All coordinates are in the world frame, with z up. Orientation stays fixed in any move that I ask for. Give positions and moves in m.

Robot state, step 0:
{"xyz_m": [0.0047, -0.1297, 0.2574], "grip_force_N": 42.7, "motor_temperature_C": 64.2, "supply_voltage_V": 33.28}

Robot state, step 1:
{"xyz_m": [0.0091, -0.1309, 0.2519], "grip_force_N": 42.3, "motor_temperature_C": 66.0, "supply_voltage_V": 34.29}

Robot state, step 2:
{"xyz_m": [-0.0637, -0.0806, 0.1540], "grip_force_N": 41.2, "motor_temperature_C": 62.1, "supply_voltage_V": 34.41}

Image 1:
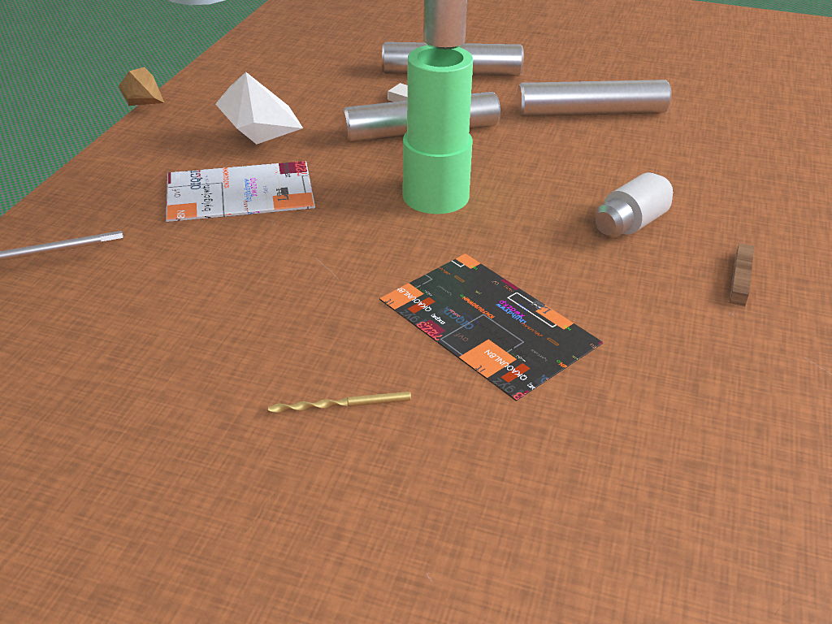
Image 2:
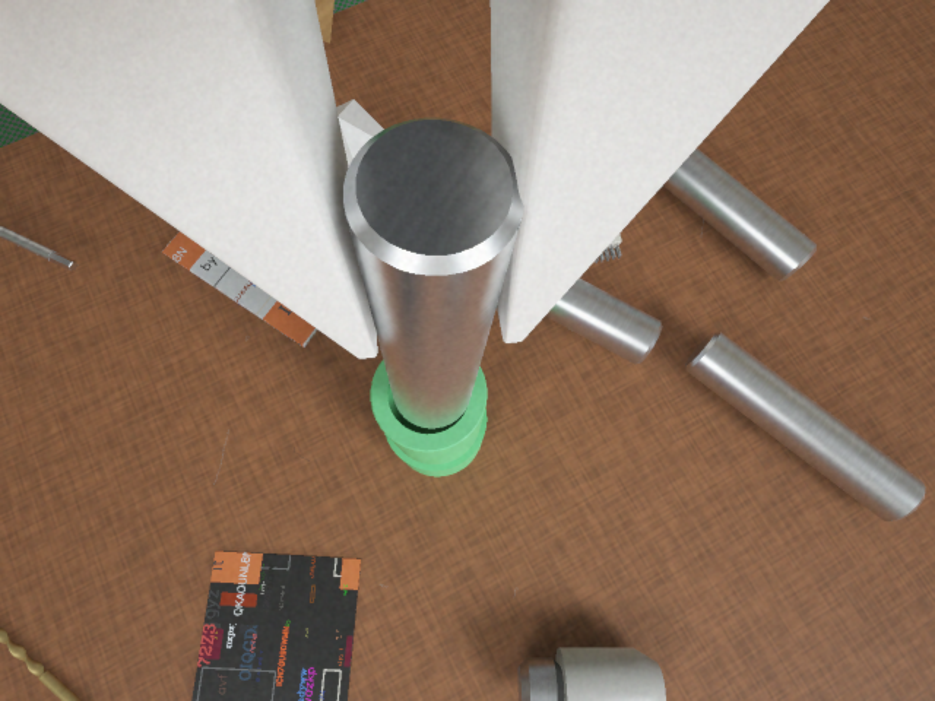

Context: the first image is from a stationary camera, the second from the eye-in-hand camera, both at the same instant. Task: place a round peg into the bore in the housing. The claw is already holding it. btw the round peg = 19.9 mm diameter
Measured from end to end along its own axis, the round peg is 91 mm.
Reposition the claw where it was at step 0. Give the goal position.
[0.0047, -0.1297, 0.2574]
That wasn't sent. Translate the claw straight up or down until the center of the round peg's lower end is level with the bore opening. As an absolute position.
[-0.0637, -0.0806, 0.1471]
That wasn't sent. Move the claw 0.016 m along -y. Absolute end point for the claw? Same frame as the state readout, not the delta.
[-0.0637, -0.0966, 0.1540]
